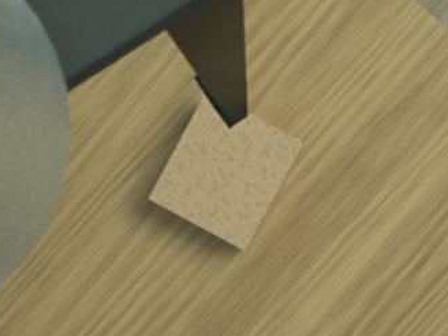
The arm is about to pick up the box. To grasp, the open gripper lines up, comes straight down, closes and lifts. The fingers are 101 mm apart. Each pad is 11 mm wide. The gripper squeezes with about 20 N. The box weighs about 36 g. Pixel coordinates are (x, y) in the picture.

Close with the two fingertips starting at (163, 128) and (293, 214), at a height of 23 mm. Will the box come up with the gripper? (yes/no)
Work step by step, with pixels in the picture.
Way in: clear.
The fingers overlap it by 3 mm from their tips.
Width at the pads: 71 mm
Once gripped, the pads press on it about 5° from head-on.
Weight: about 36 g
Center of mass: (228, 172), 1 mm horizontally from the middle of where it's gripped
The pads can hold that.
Answer: yes
